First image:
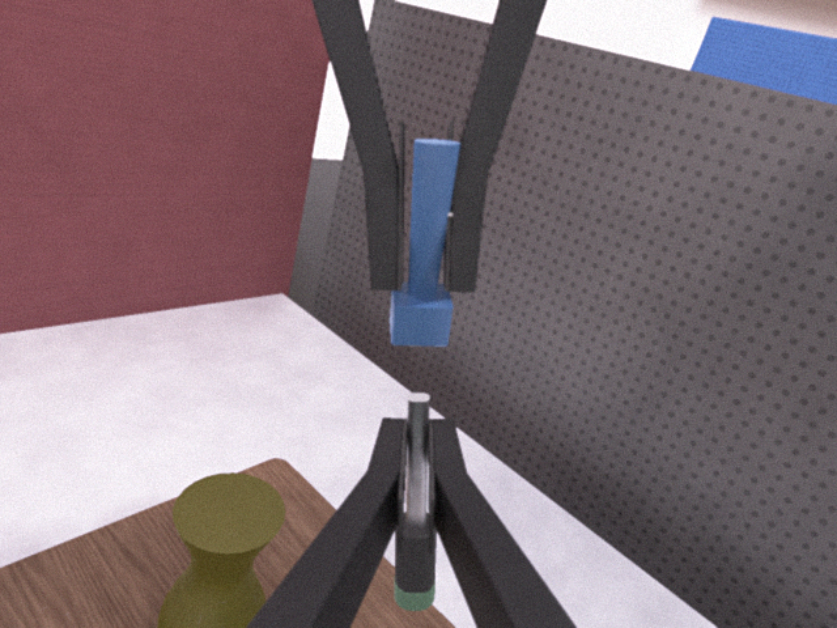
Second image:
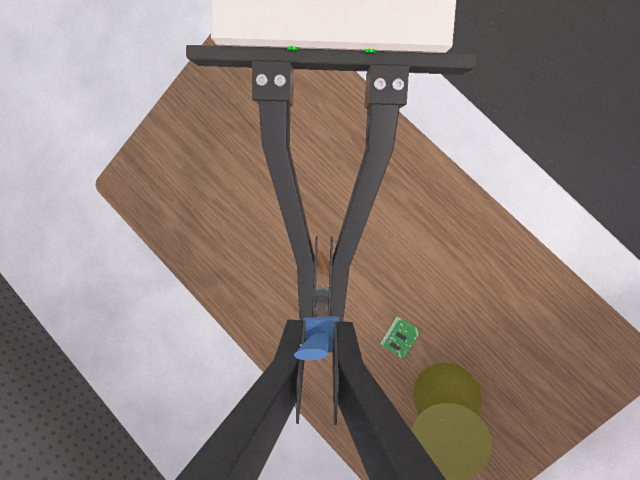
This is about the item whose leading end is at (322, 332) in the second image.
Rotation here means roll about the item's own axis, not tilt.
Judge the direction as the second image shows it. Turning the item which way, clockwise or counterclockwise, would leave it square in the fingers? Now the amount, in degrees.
clockwise, 5°
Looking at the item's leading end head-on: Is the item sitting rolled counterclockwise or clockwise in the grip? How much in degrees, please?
clockwise, 5°
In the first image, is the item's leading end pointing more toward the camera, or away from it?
away
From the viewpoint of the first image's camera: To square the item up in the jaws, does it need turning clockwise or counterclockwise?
clockwise
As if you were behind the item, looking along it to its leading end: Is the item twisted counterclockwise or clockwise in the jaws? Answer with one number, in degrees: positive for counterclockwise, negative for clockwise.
5
